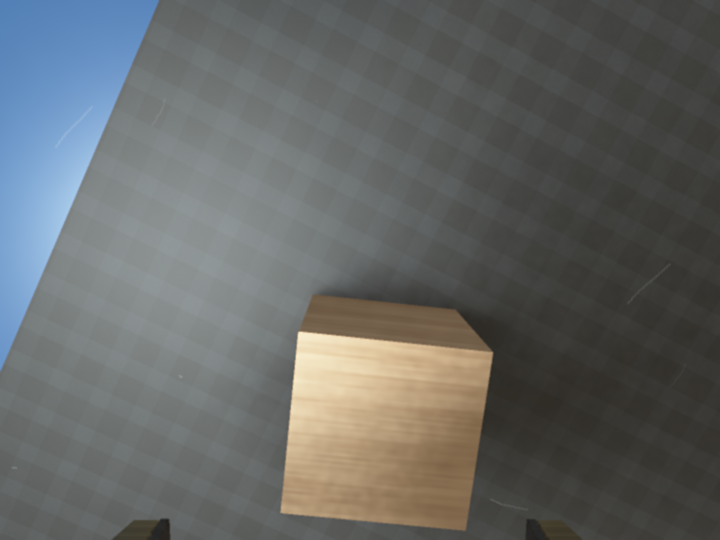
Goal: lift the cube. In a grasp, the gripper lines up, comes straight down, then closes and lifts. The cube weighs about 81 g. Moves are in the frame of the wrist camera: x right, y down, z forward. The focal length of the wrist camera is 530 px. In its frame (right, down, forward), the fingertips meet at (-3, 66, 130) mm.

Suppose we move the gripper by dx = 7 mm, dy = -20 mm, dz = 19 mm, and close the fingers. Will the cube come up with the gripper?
Yes

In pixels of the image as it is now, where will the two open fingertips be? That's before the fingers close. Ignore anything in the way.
(222, 433) and (530, 433)

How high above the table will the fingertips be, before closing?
44 mm

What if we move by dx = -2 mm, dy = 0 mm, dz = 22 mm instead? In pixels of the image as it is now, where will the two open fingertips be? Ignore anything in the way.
(190, 498) and (493, 499)

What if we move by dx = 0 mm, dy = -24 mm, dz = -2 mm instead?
(167, 440) and (527, 441)

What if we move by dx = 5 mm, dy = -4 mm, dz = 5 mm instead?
(197, 510) and (536, 510)

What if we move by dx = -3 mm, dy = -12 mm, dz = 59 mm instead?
(222, 421) and (465, 421)
